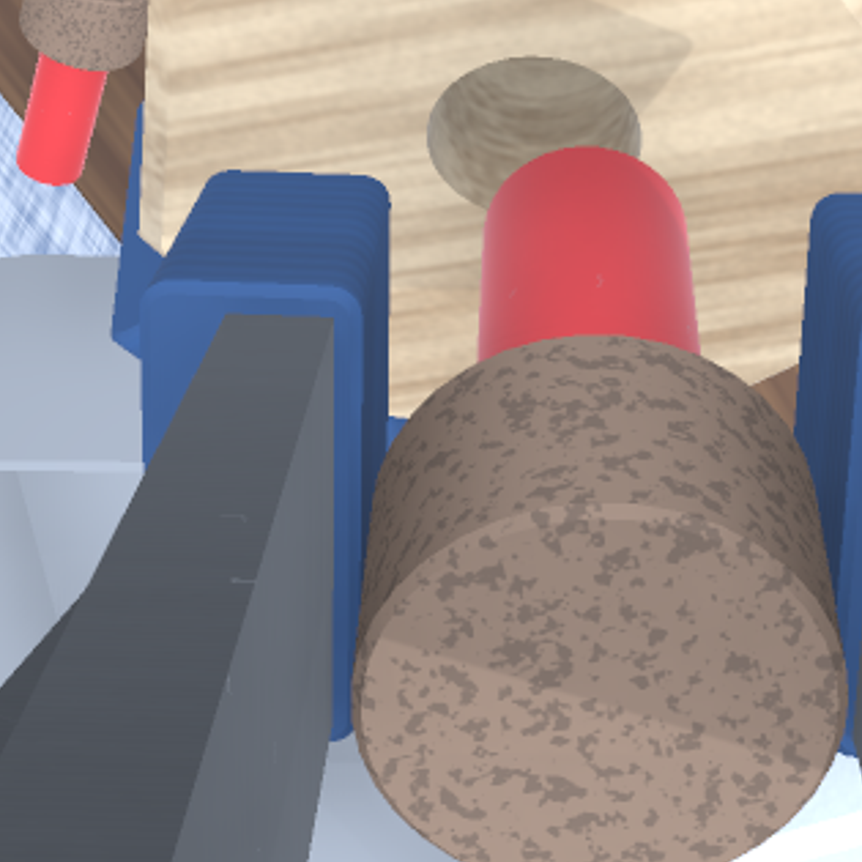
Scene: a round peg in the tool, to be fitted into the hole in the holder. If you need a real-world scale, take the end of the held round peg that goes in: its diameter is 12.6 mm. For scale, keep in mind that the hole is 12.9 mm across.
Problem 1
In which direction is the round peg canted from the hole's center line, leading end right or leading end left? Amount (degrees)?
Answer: left, 1 deg
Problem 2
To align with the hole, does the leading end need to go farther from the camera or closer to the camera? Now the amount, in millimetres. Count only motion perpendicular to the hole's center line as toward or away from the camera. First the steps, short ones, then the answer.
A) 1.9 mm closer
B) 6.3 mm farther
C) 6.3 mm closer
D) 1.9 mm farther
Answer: Leading end at (585, 239), hole at (534, 140)
Gap along the axis ≈ 2.0 mm
Pushed straight in, it lands at (585, 217)
Its miss has a component of 76.1 px farther from the camera
Scale that way ≈ 12.17 px/mm
Offset = 76.1 / 12.17 = 6.3 mm
=> C
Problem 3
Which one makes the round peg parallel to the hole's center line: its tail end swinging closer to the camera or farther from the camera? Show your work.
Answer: If it were straight, the round peg would be seen about 44° from end-on
It's seen about 27° from end-on
Its tail end leans 44 - 27 = 17° closer to the camera, so its leading end points farther from the camera
=> farther
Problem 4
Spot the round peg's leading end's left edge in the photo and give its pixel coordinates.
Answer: (483, 238)
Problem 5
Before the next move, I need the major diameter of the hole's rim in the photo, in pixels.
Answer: 214 px
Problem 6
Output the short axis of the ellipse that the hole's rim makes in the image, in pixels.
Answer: 161 px
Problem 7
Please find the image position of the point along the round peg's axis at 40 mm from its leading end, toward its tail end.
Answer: (597, 633)
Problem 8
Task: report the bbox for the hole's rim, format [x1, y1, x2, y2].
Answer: [427, 56, 641, 218]
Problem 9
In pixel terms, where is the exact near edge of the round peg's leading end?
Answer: (587, 146)
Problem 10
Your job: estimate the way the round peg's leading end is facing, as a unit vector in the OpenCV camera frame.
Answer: [-0.02, -0.54, 0.84]
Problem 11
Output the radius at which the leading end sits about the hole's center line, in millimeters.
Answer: 7.0 mm
